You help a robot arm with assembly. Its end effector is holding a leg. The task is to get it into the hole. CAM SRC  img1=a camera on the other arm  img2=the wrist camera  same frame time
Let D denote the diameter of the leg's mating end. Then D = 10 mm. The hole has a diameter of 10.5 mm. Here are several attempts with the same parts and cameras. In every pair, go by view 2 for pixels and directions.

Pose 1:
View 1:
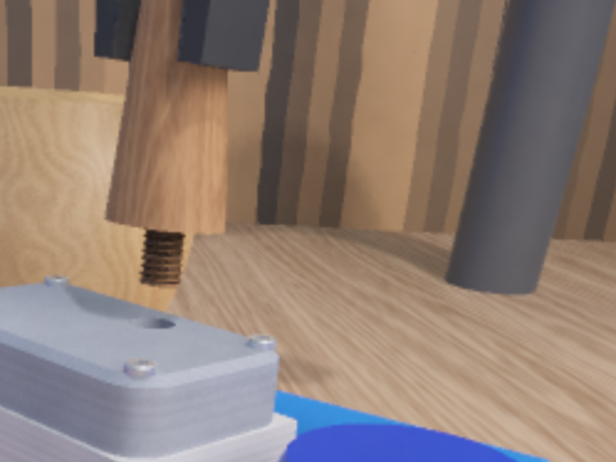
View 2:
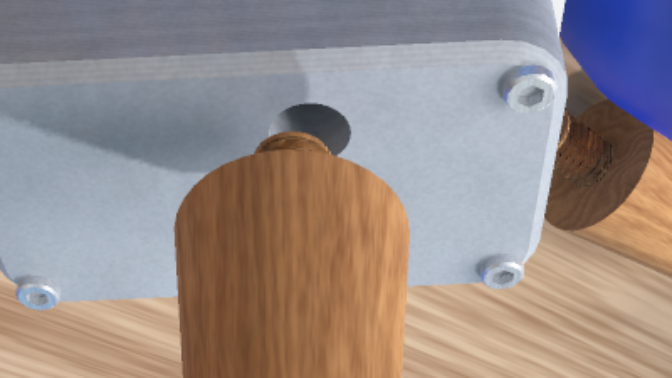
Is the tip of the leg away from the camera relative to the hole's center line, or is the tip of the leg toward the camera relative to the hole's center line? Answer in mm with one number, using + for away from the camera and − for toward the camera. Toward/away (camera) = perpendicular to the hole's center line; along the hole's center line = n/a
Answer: -4
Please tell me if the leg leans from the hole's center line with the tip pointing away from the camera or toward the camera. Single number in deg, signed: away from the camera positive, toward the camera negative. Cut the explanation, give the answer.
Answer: 3
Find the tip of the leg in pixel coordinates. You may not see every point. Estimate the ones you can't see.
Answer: (292, 160)
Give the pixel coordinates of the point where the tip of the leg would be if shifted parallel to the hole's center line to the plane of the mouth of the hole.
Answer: (291, 113)

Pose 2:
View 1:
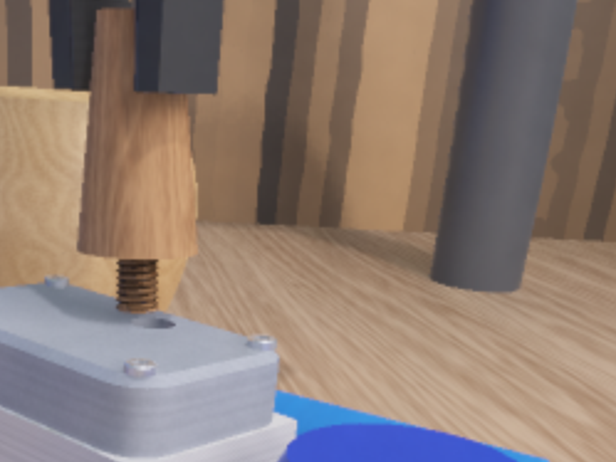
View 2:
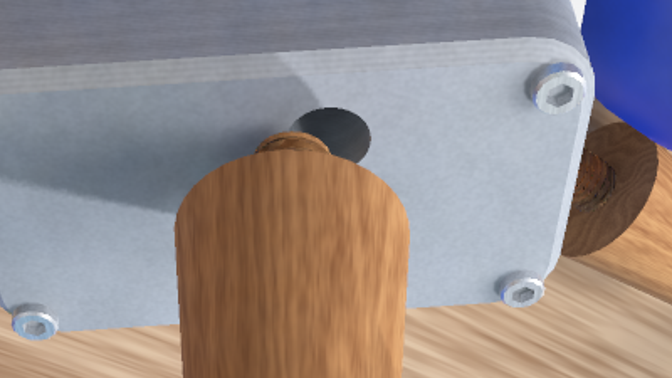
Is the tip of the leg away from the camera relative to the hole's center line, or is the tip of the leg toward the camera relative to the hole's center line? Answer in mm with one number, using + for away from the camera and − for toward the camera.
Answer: 0
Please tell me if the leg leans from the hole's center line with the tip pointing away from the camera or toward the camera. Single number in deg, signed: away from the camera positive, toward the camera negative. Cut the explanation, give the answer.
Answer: 0
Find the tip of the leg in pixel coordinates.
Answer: (292, 160)
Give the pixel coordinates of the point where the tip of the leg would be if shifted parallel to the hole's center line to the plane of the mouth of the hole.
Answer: (291, 147)

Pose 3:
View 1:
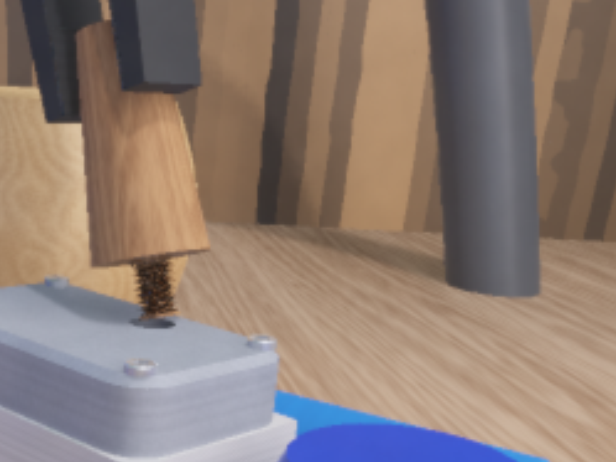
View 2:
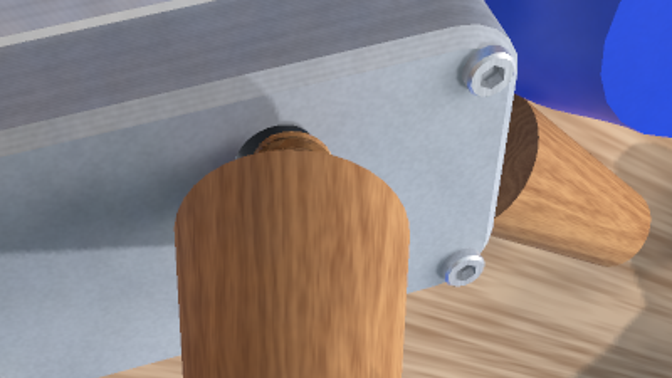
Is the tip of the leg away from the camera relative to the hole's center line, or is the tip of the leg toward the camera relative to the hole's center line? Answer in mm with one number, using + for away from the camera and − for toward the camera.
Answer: 0
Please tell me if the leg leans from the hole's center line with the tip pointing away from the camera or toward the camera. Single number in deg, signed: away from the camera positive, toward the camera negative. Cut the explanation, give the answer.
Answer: 6
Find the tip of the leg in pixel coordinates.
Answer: (292, 160)
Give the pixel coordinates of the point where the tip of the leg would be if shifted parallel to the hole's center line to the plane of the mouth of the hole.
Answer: (288, 152)

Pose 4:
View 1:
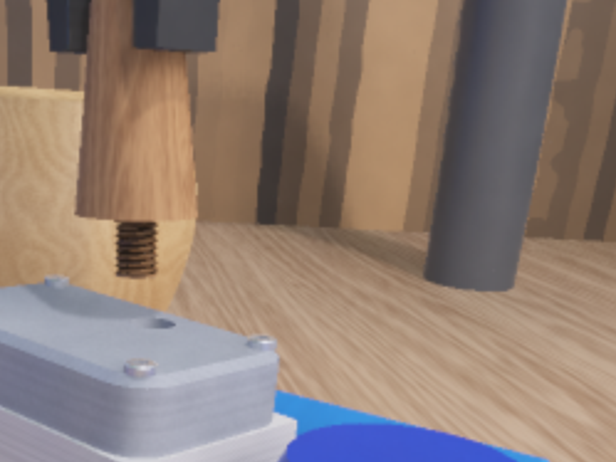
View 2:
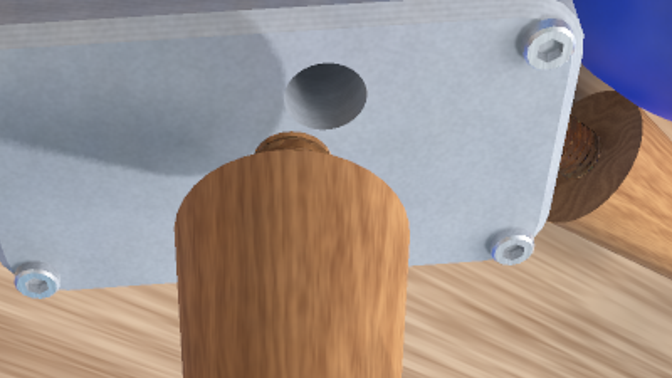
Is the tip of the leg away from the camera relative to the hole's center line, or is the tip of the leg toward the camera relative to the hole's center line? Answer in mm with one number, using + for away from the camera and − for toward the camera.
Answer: 1
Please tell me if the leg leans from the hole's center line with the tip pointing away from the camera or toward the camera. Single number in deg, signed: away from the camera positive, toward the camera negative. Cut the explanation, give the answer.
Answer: 0
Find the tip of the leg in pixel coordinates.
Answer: (292, 160)
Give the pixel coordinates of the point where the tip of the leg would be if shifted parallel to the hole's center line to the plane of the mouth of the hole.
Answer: (287, 106)
